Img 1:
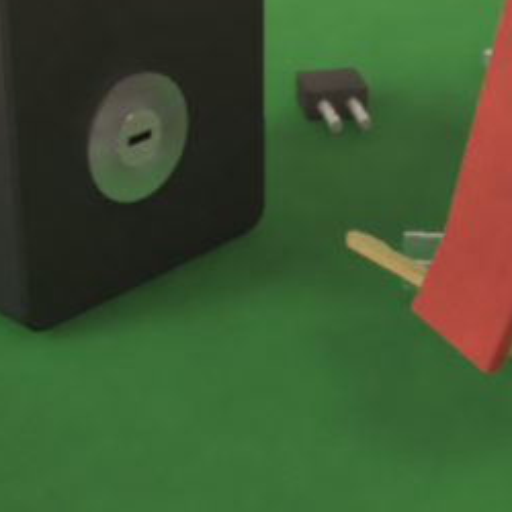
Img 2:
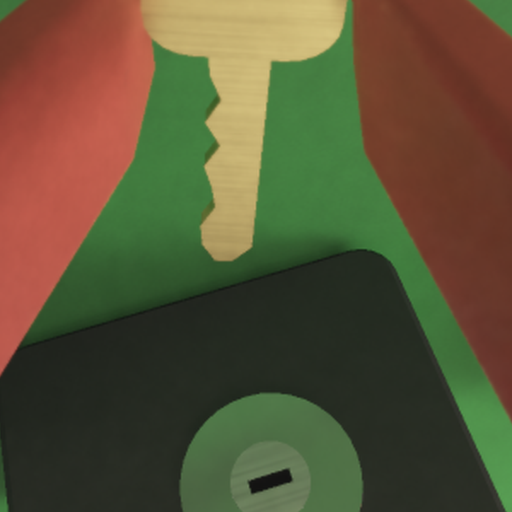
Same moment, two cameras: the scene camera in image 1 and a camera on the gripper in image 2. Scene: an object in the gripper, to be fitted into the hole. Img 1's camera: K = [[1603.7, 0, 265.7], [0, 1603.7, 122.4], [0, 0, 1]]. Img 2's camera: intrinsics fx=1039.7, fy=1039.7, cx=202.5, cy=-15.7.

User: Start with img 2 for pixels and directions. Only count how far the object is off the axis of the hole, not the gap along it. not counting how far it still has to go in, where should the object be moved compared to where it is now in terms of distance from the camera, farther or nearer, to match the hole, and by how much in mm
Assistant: nearer, 3.1 mm
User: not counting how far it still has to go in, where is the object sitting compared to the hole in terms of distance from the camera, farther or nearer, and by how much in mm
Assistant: farther, 3.1 mm
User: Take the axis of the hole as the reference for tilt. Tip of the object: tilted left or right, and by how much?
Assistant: Left by 9.2°
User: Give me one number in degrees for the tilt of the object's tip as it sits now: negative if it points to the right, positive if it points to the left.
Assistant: +9.2°
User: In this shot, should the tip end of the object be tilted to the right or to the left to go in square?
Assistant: It should be tilted to the right.
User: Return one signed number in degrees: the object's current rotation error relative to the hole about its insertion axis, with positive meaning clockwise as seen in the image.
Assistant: 16.9
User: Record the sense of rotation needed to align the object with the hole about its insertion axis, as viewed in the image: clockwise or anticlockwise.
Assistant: anticlockwise
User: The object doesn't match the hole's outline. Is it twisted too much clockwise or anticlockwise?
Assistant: clockwise
